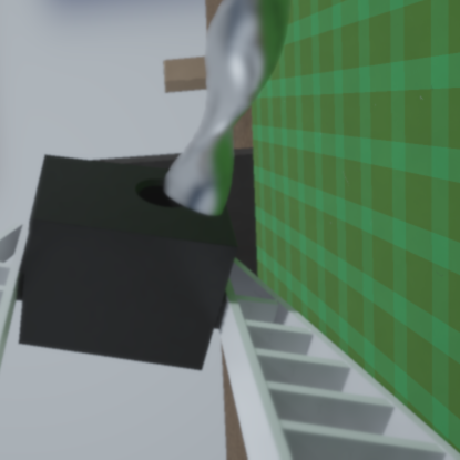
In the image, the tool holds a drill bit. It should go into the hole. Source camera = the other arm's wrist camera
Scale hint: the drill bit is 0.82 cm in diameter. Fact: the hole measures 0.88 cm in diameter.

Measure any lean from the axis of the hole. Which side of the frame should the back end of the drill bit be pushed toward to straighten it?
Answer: Left
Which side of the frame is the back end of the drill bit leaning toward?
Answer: Right
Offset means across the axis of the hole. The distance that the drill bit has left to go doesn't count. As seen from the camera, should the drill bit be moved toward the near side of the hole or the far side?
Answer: far
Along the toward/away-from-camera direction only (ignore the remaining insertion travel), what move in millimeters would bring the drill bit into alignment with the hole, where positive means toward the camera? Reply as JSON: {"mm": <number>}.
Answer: {"mm": -32.1}
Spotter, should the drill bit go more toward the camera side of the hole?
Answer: No
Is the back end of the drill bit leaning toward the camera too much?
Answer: Yes
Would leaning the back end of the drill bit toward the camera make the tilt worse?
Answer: Yes
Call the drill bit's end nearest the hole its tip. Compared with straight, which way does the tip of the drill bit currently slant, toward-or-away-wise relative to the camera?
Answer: Away from the camera
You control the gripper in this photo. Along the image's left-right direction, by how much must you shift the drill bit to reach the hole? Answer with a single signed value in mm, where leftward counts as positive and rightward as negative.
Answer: +4.4 mm
